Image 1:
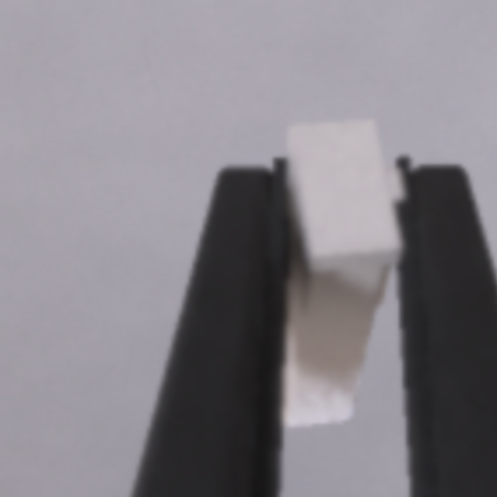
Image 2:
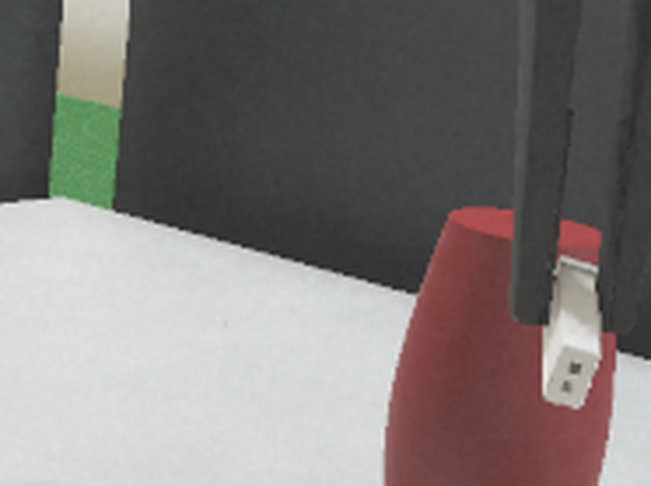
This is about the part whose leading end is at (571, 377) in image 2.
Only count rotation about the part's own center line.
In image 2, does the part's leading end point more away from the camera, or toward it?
Toward

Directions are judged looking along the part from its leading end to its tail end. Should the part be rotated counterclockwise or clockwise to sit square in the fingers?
Counterclockwise
